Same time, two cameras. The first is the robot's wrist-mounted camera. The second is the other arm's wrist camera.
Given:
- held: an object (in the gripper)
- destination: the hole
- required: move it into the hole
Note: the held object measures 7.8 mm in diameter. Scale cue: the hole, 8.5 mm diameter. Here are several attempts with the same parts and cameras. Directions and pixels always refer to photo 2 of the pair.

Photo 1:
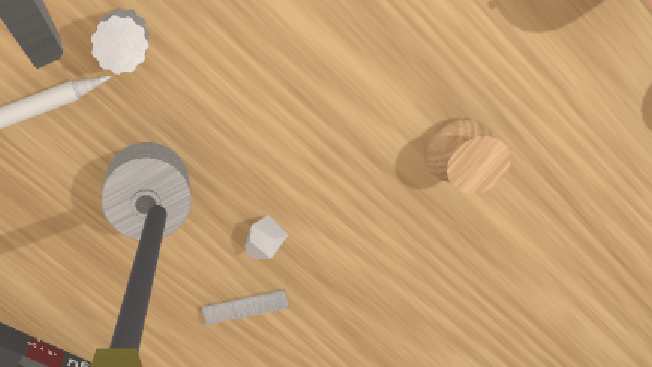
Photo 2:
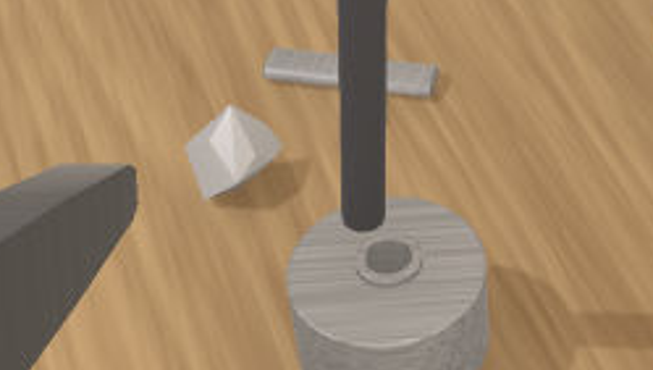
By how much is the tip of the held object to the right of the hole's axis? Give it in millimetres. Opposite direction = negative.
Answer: -4
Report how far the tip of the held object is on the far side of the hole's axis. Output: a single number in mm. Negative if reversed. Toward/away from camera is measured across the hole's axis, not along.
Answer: 3
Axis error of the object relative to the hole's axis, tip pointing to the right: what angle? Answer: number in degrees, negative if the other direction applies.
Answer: -4
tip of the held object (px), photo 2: (363, 215)

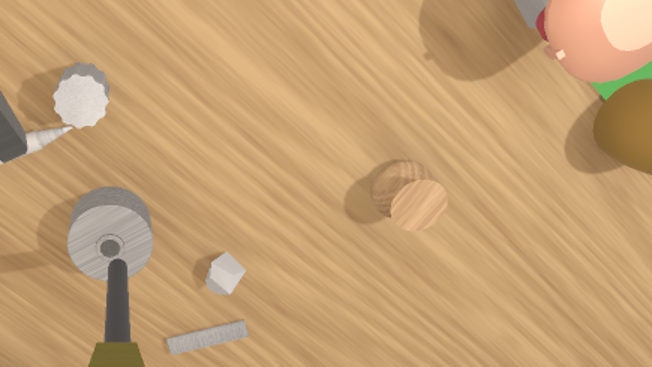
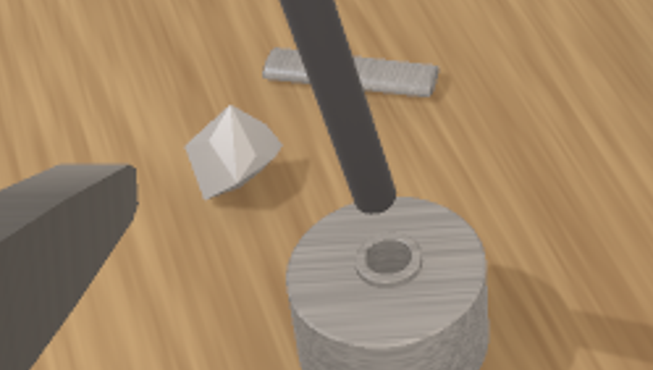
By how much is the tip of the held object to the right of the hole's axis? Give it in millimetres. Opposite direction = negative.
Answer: -1
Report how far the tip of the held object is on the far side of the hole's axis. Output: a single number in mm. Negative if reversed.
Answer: 4
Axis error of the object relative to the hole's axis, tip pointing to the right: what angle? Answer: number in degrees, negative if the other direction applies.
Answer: 7
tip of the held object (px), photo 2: (375, 196)

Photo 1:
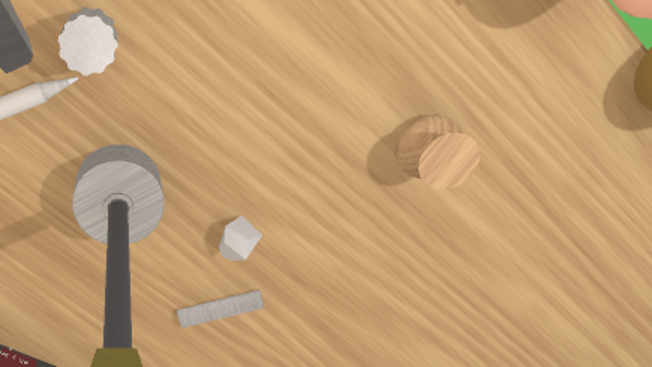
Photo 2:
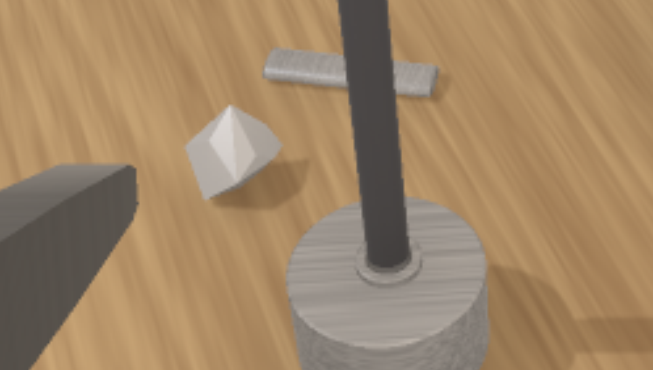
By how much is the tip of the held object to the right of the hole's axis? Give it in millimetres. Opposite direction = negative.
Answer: 0
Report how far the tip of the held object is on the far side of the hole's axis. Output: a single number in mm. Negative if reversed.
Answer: 0
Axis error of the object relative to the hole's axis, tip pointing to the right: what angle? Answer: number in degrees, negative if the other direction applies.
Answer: 0
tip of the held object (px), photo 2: (388, 251)

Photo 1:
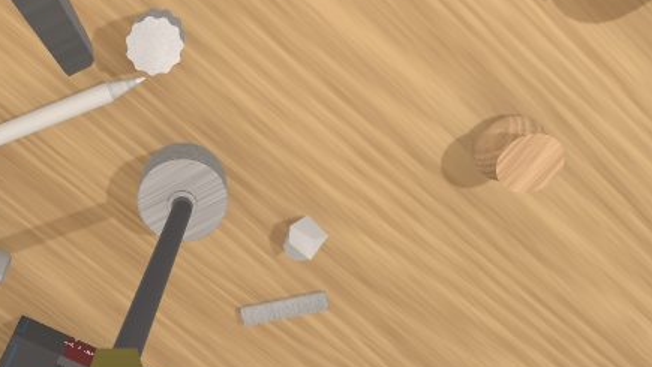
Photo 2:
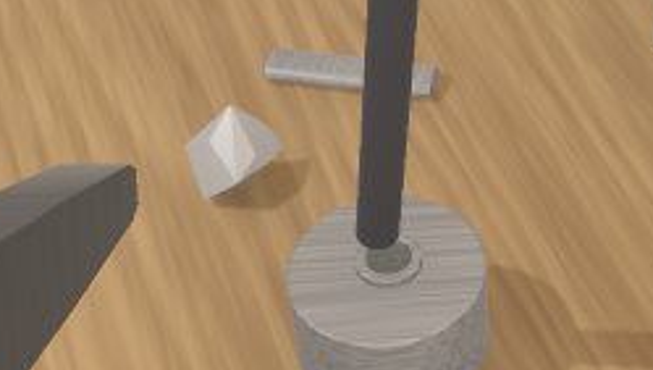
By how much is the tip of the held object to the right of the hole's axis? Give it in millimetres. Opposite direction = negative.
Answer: -2
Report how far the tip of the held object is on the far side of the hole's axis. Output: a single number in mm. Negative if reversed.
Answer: -2
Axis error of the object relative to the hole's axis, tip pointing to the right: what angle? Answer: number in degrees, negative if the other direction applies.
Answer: -6
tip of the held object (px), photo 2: (377, 232)
